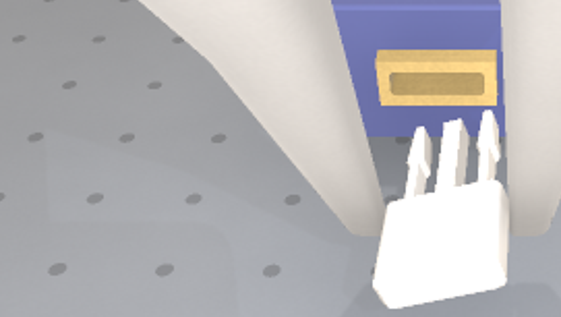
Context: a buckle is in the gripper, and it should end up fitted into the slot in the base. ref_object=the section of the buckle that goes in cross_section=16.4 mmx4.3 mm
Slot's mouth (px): [437, 84]
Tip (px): [457, 128]
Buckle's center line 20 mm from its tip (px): [448, 199]
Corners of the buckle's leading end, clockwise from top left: [415, 128], [491, 109], [498, 128], [424, 145]
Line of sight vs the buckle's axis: 37°
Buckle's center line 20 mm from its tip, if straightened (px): [450, 199]
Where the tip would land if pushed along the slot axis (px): [457, 119]

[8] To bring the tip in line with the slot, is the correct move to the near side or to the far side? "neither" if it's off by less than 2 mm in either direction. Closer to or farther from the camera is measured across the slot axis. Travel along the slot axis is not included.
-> Near side

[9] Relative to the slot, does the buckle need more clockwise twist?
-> Yes.

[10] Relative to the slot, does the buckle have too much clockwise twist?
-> No.

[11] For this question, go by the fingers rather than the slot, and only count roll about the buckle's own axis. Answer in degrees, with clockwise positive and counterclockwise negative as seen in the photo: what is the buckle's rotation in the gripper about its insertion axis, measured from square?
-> -17°

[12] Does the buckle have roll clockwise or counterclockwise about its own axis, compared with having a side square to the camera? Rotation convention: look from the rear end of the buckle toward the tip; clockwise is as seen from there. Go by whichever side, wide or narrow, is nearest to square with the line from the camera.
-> Counterclockwise
